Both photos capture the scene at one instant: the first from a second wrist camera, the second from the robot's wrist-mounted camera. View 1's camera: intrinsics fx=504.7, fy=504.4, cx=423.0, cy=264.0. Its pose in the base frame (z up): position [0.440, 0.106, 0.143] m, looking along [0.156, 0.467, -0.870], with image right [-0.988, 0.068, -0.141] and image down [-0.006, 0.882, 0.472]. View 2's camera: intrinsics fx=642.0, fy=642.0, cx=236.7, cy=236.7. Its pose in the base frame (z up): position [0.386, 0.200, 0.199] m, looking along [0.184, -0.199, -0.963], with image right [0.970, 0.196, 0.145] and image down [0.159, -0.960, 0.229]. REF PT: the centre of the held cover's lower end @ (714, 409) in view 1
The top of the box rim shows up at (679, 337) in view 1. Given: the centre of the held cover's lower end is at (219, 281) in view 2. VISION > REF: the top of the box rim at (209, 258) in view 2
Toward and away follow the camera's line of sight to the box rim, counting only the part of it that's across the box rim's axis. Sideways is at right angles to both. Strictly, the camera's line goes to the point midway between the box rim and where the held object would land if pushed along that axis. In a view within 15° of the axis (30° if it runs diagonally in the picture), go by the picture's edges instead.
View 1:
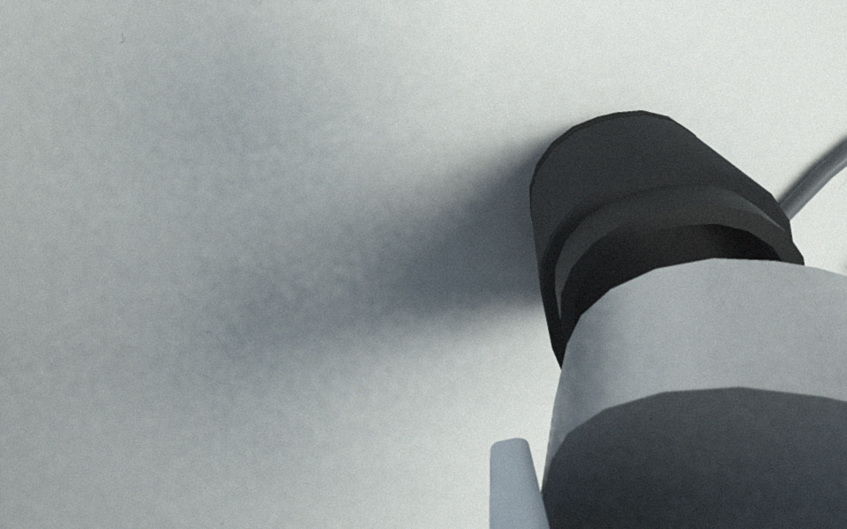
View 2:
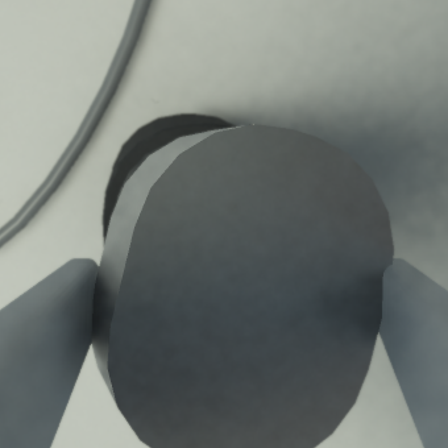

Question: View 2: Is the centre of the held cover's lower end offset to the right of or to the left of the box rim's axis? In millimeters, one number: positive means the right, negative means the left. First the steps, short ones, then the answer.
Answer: Leading end at (219, 281), box rim at (209, 258)
Gap along the axis ≈ 18.5 mm
Pushed straight on, it lands at (209, 257)
Its miss has a component of 0.9 px to the right
Scale that way ≈ 4.47 px/mm
Offset = 0.9 / 4.47 = 0.2 mm
Answer: 0.2

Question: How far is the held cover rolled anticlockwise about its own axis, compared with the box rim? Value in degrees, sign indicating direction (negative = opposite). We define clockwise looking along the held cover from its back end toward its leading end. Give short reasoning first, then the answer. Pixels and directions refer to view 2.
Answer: Across its leading end, its midline runs from (184, 424) to (255, 137)
Matched to the box rim, that would run from (224, 423) to (214, 131)
So it's rolled about 17° clockwise
Answer: -17

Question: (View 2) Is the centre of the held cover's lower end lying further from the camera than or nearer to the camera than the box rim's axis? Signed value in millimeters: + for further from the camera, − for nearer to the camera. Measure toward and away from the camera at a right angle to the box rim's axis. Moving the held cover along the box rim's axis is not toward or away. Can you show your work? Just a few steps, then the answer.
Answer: View 2: leading end at (219, 281), box rim at (209, 258)
View 1: leading end at (714, 409), box rim at (679, 337)
Let g be the gap along the axis, d the offset away from view 2's camera, and s the offset to the right in view 2
s ≈ 0.2 mm
In view 2 it looks 4.9 mm out along the axis: 0.28 g + 0.96 d = 4.9
In view 1 it looks 12.0 mm out along the axis: 0.63 g - 0.77 d + 0.04 s = 12.0
Solving: g = 18.6 mm, d = -0.3 mm
Answer: -0.3

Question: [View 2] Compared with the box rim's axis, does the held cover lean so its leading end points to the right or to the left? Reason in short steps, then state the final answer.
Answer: Leading end at (219, 281)
20 mm back along its center line: (258, 302)
If it were straight, that would be at (233, 317)
The difference has a component of 28.4 px to the right
At about 5.99 px/mm, that's 28.4 / 5.99 = 4.7 mm
Its back end leans asin(4.7 / 20) = 14° that way, so its leading end points to the left
Answer: Left

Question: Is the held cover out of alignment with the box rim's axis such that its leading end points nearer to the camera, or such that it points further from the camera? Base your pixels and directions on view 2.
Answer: Further

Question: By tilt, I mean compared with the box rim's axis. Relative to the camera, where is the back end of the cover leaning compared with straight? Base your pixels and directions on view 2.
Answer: Toward the camera

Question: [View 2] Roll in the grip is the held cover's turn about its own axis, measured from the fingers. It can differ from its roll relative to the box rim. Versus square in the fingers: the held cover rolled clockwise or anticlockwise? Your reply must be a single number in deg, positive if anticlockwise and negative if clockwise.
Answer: -15
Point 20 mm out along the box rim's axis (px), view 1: (718, 414)
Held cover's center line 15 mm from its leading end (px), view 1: (727, 498)
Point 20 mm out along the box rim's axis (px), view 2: (220, 285)
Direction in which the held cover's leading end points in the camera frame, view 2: [-0.35, -0.11, 0.93]
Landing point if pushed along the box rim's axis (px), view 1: (679, 338)

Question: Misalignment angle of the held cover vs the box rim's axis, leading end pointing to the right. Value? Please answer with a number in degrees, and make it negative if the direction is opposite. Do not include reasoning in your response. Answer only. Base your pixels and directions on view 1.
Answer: 14

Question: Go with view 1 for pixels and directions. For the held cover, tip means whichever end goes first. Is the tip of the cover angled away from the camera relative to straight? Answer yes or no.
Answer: no

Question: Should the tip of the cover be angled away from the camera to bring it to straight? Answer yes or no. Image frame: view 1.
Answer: yes
